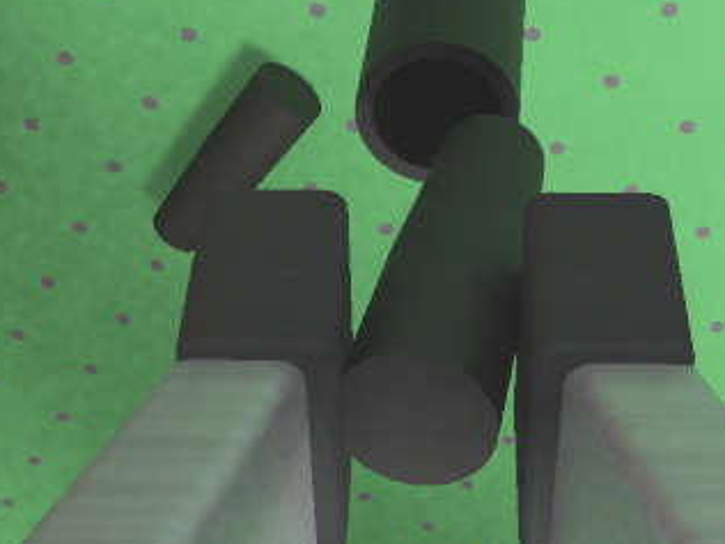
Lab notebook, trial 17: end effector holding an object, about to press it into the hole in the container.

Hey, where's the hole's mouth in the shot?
(437, 115)
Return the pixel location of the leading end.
(492, 161)
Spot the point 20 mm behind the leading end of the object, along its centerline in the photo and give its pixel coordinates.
(451, 297)
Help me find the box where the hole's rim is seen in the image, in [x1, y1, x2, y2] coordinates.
[372, 57, 501, 169]
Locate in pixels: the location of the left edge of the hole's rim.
(372, 109)
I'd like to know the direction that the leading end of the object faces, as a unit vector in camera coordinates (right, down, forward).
[0.19, -0.63, 0.75]
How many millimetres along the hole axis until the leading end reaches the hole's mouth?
7.1 mm
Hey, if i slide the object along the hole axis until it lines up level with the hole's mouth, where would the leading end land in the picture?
(496, 115)
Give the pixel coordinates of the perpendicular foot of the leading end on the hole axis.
(431, 160)
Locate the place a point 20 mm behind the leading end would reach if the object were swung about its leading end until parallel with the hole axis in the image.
(482, 310)
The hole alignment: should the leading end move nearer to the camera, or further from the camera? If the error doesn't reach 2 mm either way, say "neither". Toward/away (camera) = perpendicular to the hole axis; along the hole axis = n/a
neither
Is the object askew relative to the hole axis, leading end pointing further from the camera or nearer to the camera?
Further
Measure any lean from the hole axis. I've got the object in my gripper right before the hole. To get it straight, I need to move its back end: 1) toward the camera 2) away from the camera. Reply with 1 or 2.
2
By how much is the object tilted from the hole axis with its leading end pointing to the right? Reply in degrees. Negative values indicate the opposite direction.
7
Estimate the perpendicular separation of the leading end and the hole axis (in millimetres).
5.2
